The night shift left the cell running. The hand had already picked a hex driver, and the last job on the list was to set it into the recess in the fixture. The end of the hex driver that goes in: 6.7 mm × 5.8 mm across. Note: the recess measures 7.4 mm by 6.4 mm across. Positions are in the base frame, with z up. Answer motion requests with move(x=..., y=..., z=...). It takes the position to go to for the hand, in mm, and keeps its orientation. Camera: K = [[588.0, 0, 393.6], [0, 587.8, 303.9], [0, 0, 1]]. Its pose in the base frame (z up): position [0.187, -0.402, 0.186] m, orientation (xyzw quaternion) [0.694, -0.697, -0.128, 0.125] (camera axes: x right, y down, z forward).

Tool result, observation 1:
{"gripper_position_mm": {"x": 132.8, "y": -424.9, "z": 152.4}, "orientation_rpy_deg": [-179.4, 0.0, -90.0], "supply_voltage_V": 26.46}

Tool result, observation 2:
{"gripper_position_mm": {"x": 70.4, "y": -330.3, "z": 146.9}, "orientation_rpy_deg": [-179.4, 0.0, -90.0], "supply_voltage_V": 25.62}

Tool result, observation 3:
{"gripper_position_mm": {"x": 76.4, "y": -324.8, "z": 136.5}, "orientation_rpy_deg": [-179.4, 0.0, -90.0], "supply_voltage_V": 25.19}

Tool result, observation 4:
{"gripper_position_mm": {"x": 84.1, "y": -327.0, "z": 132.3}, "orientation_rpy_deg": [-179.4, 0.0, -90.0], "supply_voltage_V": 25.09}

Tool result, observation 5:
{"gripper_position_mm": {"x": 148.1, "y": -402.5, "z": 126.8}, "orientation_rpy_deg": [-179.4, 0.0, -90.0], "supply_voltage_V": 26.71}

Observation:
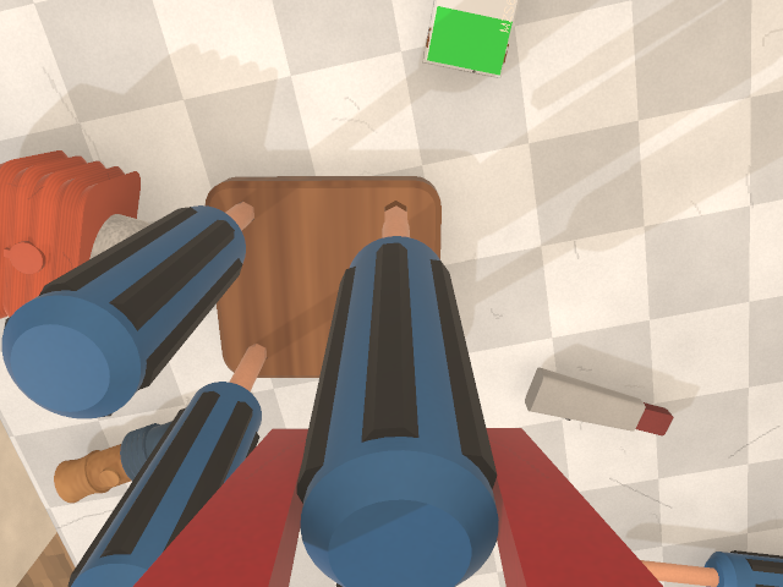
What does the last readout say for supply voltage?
26.71 V
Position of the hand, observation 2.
{"x": 70.4, "y": -330.3, "z": 146.9}
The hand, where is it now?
{"x": 148.1, "y": -402.5, "z": 126.8}
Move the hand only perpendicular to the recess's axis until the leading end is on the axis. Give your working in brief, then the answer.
Now at {"x": 148.1, "y": -402.5, "z": 126.8}
Move by {"x": -3.1, "y": 0.0, "z": 0.0}
x: 148.1 - 3.1 = 145.0
y: -402.5 + 0.0 = -402.5
z: 126.8 + 0.0 = 126.8
Answer: move(x=145.0, y=-402.5, z=126.8)
